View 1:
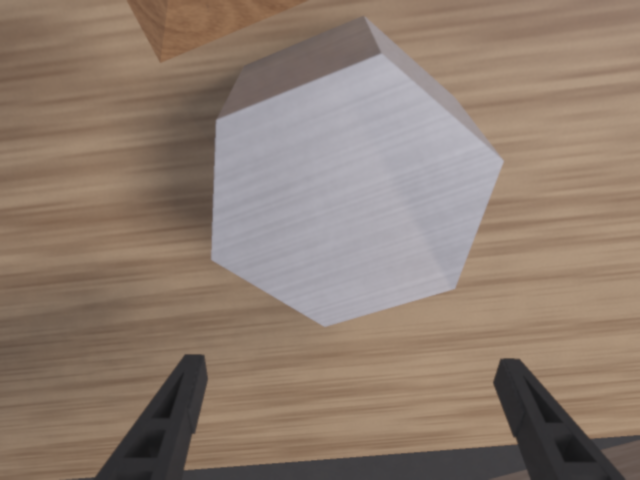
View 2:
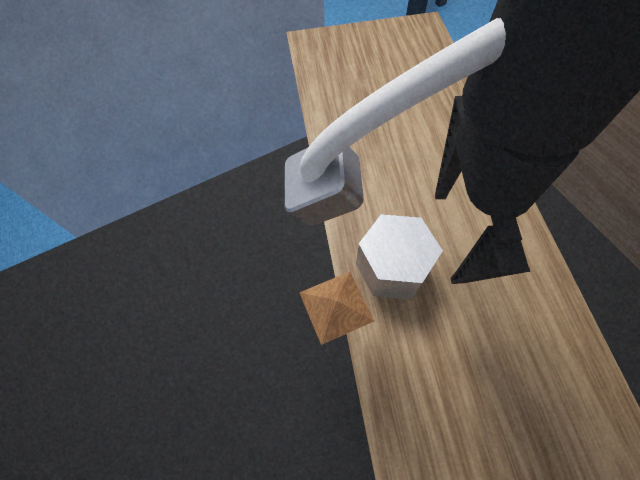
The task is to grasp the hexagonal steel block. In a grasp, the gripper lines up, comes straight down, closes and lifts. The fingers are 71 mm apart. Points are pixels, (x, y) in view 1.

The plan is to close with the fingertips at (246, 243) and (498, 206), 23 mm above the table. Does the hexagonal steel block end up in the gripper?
No
